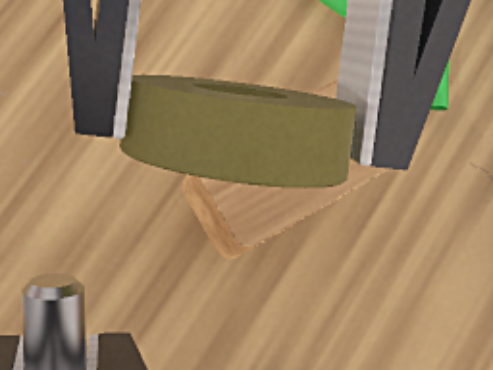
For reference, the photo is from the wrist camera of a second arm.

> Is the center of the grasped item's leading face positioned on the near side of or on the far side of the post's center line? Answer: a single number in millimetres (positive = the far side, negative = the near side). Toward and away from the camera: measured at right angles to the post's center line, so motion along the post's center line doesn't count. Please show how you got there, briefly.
Leading end at [231, 162], post at [52, 280]
Gap along the axis ≈ 16.3 mm
Pushed straight on, it lands at [234, 291]
Its miss has a component of 14.9 px to the near side
Scale that way ≈ 2.51 px/mm
Offset = 14.9 / 2.51 = 5.9 mm
Answer: -5.9
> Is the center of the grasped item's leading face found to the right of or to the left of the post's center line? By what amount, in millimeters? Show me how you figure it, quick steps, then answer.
Leading end at [231, 162], post at [52, 280]
Gap along the axis ≈ 16.3 mm
Pushed straight on, it lands at [234, 291]
Its miss has a component of 181.1 px right
Scale that way ≈ 7.76 px/mm
Offset = 181.1 / 7.76 = 23.3 mm
Answer: right, 23.3 mm
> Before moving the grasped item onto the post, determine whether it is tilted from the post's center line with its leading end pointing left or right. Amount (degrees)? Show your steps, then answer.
Leading end at [231, 162]
10 mm back along its center line: [241, 82]
If it were straight, that would be at [230, 82]
The difference has a component of 11.6 px right
At about 8.08 px/mm, that's 11.6 / 8.08 = 1.4 mm
Its back end leans asin(1.4 / 10) = 8° that way, so its leading end points left
Answer: left, 8°
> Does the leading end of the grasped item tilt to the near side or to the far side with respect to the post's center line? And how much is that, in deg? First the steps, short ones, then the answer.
Leading end at [231, 162]
10 mm back along its center line: [241, 82]
If it were straight, that would be at [230, 82]
The difference has a component of 0.2 px to the far side
At about 1.2 px/mm, that's 0.2 / 1.2 = 0.2 mm
Its back end leans asin(0.2 / 10) = 1° that way, so its leading end points to the near side
Answer: near side, 1°
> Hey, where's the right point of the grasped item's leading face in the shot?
[344, 175]
